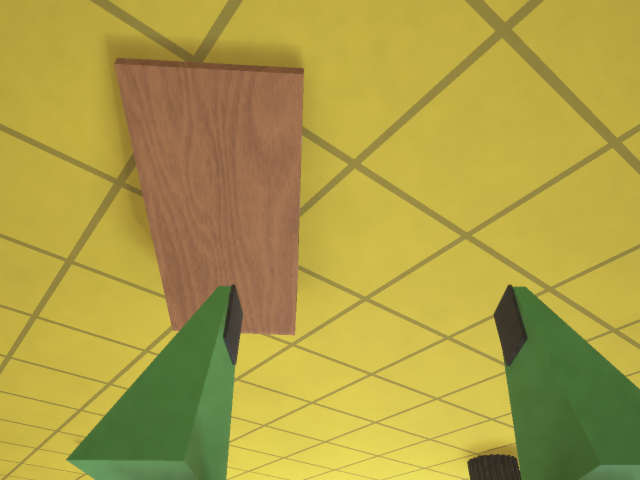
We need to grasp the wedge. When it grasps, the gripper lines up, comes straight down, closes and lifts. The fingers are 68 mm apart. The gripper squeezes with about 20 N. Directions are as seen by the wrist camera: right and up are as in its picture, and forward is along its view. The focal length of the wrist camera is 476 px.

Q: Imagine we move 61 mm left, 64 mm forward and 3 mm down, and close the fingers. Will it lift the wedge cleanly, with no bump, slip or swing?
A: No.
